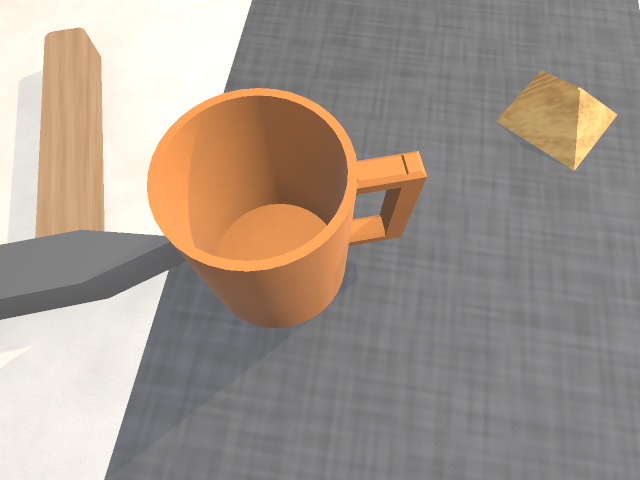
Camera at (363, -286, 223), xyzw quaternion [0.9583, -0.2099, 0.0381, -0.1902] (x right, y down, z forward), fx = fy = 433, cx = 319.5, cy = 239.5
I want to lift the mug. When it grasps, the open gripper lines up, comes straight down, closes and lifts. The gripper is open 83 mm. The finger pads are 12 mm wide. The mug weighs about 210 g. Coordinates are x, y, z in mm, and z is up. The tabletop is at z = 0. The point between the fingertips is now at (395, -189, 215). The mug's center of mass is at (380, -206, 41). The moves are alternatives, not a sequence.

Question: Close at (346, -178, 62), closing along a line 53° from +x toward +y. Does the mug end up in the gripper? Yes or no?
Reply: No

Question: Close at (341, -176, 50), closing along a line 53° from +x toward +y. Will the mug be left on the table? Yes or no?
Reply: Yes

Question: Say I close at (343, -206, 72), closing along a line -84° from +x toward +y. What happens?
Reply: It slips out as the fingers close.

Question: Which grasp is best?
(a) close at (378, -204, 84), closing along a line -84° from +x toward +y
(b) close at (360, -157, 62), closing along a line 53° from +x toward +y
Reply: (a)

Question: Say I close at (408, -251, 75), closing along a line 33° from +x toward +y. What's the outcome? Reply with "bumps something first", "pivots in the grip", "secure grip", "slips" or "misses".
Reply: misses

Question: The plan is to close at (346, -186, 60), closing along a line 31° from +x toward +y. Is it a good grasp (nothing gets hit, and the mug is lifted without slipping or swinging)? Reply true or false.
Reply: false
